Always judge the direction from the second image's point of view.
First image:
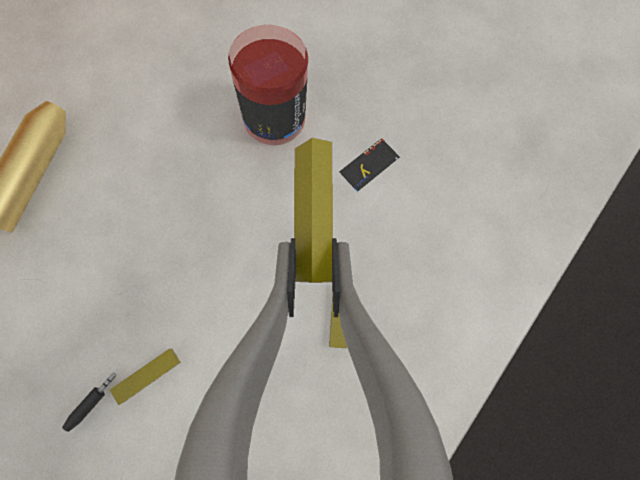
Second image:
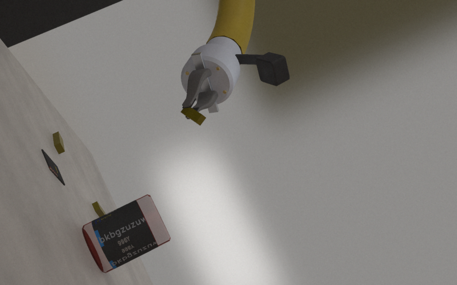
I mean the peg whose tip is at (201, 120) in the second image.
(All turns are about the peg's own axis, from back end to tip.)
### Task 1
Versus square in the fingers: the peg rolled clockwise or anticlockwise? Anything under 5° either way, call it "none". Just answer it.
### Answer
Anticlockwise
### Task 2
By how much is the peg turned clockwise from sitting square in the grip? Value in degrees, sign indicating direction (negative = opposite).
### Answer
-30
